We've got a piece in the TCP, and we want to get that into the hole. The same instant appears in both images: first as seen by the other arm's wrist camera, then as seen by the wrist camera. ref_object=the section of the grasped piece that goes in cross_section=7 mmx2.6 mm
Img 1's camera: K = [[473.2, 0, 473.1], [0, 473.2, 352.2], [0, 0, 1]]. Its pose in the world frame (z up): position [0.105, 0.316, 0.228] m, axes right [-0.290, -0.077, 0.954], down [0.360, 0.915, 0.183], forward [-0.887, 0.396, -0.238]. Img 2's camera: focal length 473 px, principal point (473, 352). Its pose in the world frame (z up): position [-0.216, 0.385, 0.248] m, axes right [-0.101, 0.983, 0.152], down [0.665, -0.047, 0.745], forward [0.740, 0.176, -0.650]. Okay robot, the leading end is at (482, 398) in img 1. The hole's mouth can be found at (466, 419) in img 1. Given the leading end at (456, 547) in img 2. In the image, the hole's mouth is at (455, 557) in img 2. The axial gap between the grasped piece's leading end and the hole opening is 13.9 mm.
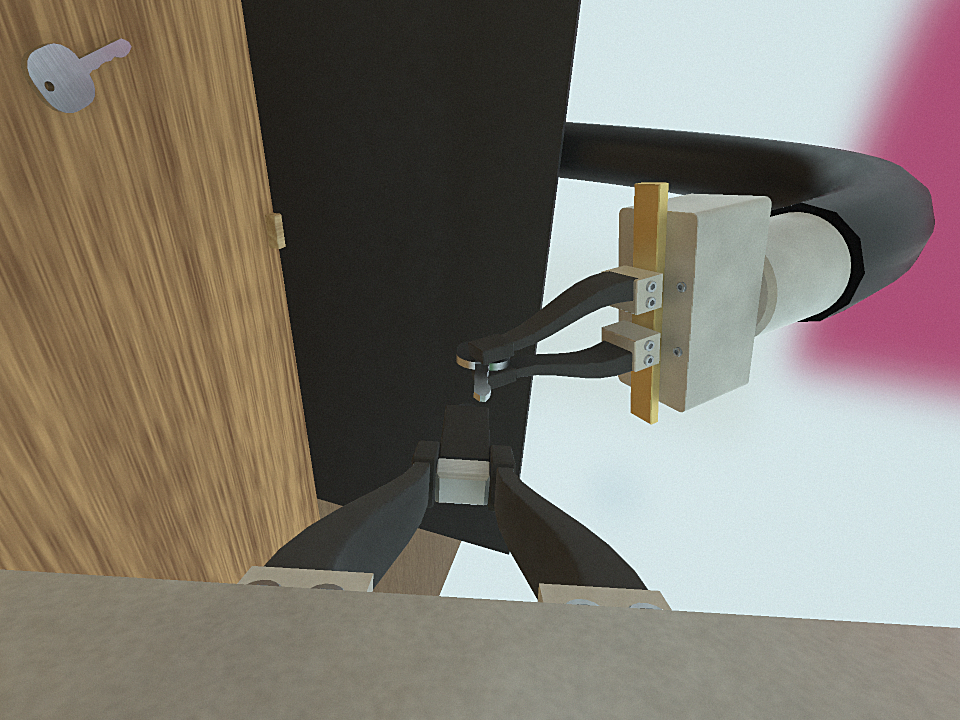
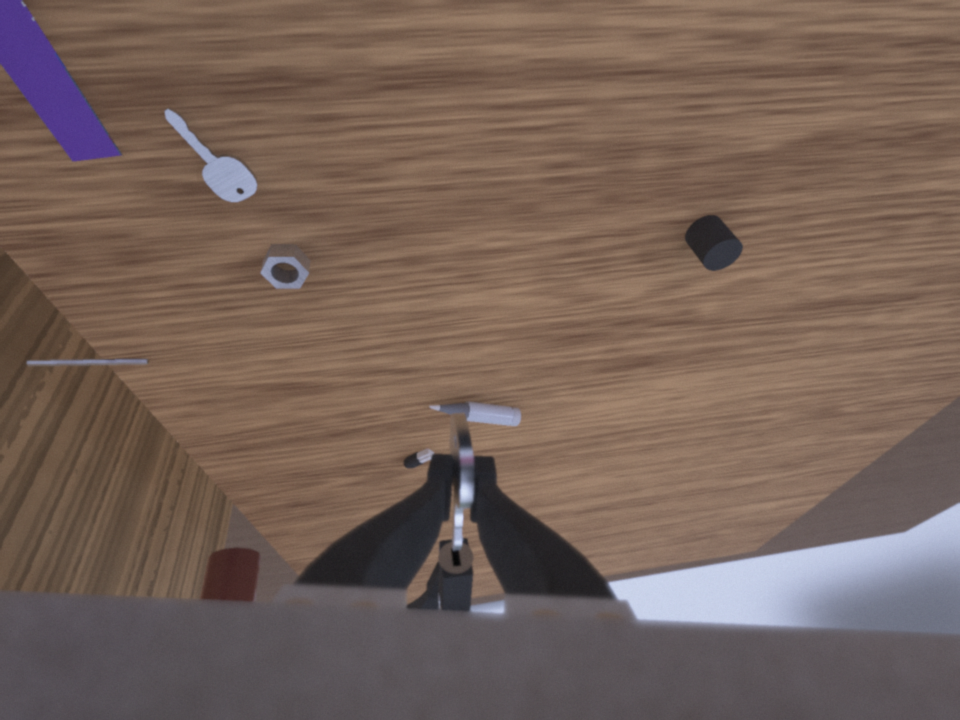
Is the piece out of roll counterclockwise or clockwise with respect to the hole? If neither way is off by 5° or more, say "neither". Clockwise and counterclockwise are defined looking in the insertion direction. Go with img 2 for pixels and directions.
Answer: neither
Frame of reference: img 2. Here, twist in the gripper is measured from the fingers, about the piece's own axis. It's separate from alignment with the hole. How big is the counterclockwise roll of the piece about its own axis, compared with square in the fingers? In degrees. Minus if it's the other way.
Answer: 10
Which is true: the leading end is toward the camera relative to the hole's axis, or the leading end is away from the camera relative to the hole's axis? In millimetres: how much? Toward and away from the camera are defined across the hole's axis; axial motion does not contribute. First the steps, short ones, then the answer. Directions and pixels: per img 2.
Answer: Img 2: leading end at (456, 547), hole at (455, 557)
Img 1: leading end at (482, 398), hole at (466, 419)
Let g be the gap along the axis, d the offset away from img 2's camera, and s the offset to the right in img 2
s ≈ 0.1 mm
In img 2 it looks 3.1 mm out along the axis: 0.56 g + 0.83 d = 3.1
In img 1 it looks 5.7 mm across the axis (right is positive): -0.99 d + 0.17 s = 5.7
Solving: g = 14.0 mm, d = -5.7 mm
Final answer: 5.7 mm toward
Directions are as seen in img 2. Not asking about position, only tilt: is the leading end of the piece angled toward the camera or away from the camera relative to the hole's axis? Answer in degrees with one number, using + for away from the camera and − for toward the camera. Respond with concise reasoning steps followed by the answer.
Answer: Leading end at (456, 547)
50 mm back along its center line: (461, 438)
If it were straight, that would be at (461, 438)
The difference has a component of 0.3 px toward the camera
At about 2.42 px/mm, that's 0.3 / 2.42 = 0.1 mm
Its rear end leans asin(0.1 / 50) = 0° that way
Final answer: 0
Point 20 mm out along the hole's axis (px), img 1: (468, 392)
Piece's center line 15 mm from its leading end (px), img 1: (482, 381)
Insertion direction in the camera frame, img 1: [-0.02, 0.40, -0.92]
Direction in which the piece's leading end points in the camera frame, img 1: [-0.02, 0.40, -0.92]
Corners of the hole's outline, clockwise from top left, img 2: (450, 548), (458, 547), (461, 565), (453, 566)
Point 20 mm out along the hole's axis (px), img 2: (457, 521)
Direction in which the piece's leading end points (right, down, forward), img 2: [-0.05, 0.84, 0.54]
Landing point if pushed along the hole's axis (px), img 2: (455, 571)
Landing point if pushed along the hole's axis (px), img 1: (482, 417)
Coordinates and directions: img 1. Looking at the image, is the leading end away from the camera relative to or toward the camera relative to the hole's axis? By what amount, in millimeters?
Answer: 0.7 mm toward
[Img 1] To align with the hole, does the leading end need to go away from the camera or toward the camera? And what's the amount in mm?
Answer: 0.7 mm away
